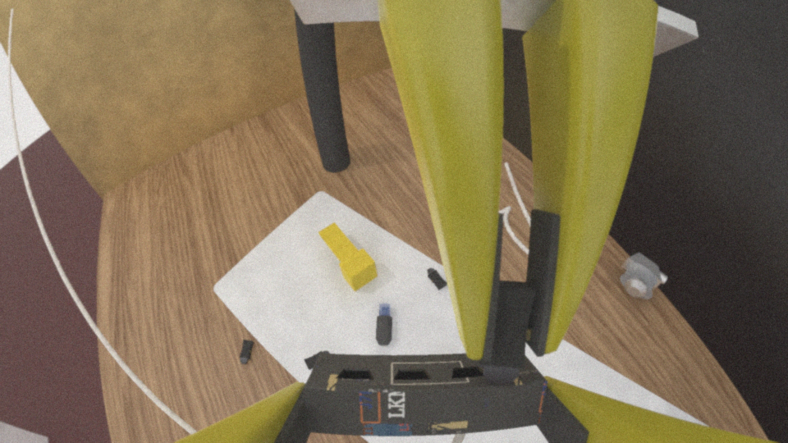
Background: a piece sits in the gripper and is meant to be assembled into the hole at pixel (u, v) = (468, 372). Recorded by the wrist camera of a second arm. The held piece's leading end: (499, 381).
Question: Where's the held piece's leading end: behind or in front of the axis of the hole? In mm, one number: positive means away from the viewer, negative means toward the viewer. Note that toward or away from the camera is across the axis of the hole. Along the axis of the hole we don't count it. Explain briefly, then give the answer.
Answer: Tip at (499, 381), hole at (468, 372)
Gap along the axis ≈ 0.7 mm
Pushed straight in, it lands at (499, 383)
Its miss has a component of 9.9 px toward the viewer
Scale that way ≈ 1.62 px/mm
Offset = 9.9 / 1.62 = 6.1 mm
Answer: -6.1

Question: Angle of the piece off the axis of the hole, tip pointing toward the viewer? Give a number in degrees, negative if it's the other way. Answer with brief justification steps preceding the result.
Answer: If it were straight, the piece would be seen about 61° from end-on
It's seen about 58° from end-on
Its back end leans 61 - 58 = 3° toward the viewer, so its tip points away from the viewer
Answer: -3

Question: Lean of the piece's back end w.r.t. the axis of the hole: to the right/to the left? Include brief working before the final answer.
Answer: Tip at (499, 381)
20 mm back along its center line: (508, 316)
If it were straight, that would be at (505, 314)
The difference has a component of 2.1 px to the right
At about 3.81 px/mm, that's 2.1 / 3.81 = 0.6 mm
Its back end leans asin(0.6 / 20) = 2° that way, so its tip points to the left
Answer: Right

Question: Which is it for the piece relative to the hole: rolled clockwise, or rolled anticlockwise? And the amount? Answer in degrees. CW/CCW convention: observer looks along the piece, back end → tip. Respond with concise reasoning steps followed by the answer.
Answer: Across its tip, its midline runs from (490, 380) to (508, 382)
Matched to the hole, that would run from (490, 382) to (508, 381)
So it's rolled about 19° clockwise
Answer: 19° clockwise
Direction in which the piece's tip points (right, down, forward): [-0.01, 0.99, 0.12]
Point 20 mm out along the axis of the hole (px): (472, 308)
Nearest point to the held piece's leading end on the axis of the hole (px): (468, 370)
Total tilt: 4°
